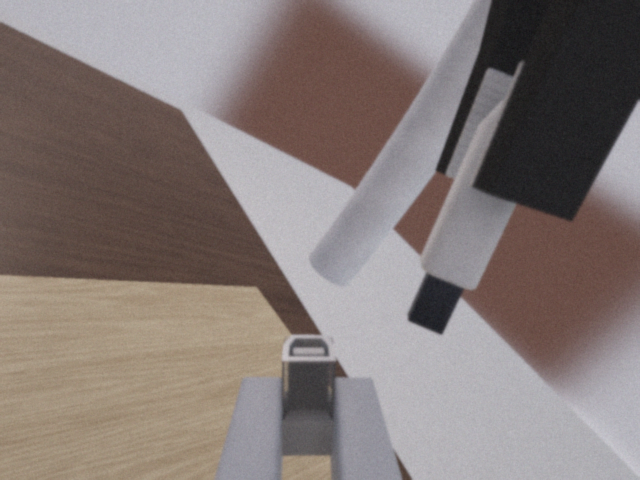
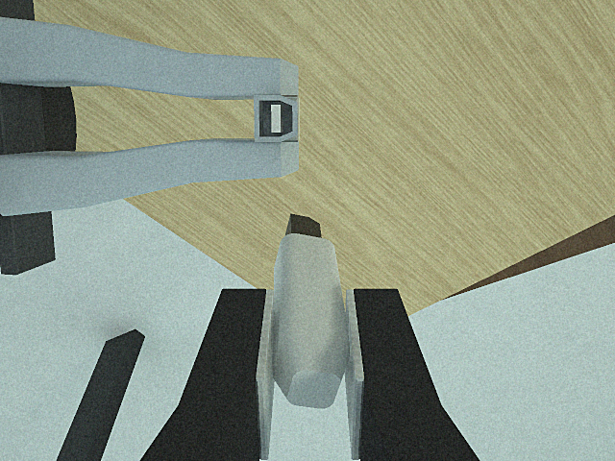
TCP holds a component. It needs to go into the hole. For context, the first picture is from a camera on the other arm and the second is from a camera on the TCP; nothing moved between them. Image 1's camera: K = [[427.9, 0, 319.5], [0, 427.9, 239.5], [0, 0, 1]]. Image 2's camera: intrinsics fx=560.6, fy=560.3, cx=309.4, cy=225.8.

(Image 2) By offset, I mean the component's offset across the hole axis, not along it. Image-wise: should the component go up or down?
Up

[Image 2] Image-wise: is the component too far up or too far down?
Too far down

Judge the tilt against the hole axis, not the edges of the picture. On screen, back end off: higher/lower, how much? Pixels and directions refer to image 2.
Lower, 19.1°

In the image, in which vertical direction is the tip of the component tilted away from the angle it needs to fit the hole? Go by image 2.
Up

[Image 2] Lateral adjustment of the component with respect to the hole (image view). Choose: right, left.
Left

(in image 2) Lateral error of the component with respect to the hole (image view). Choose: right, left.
Right

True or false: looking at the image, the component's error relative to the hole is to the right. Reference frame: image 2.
True

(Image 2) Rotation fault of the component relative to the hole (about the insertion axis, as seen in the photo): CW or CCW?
CW

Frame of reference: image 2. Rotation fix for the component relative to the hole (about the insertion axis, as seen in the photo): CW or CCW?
CCW

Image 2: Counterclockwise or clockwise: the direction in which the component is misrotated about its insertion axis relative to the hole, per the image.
clockwise

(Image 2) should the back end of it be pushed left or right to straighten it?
left
